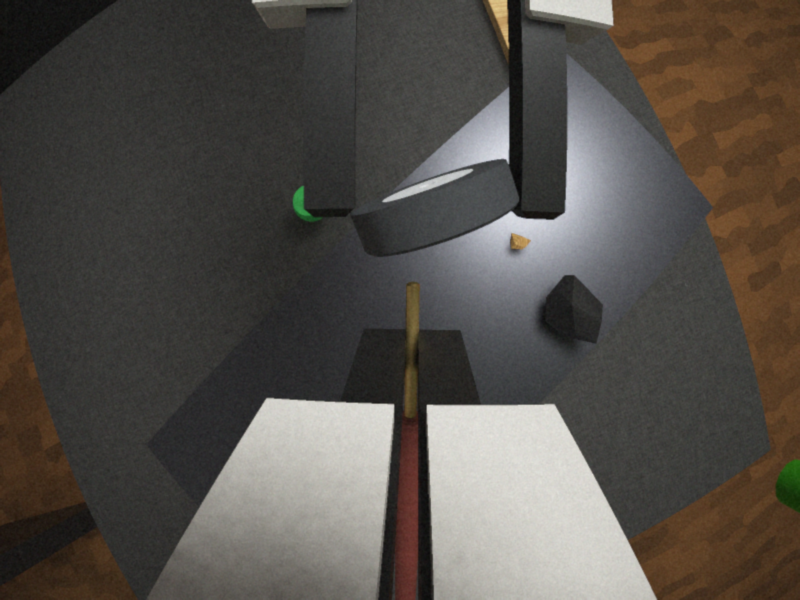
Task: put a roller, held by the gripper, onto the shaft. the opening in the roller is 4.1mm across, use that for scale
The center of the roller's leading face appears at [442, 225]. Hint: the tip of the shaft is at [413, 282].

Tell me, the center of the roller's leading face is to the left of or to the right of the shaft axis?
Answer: right
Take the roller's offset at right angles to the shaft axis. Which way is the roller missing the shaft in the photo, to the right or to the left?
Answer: It's missing it to the right.
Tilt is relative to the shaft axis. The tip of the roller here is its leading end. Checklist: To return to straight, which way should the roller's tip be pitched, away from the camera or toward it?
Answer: The tip should be pitched 3° toward the camera.
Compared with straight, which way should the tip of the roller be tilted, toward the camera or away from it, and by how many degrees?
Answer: Toward the camera, 3°
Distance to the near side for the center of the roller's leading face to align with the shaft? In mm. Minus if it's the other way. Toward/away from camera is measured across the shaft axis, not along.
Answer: -3
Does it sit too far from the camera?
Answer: No.
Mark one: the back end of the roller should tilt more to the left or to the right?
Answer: right
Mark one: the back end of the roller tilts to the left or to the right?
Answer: left
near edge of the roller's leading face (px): [446, 242]
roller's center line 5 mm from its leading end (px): [434, 204]
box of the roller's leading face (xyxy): [366, 198, 519, 258]
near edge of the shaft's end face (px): [412, 284]
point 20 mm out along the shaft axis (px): [414, 198]
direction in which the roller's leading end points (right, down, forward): [0.35, 0.89, 0.30]
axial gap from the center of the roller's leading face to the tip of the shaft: 14 mm
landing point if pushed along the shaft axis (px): [440, 286]
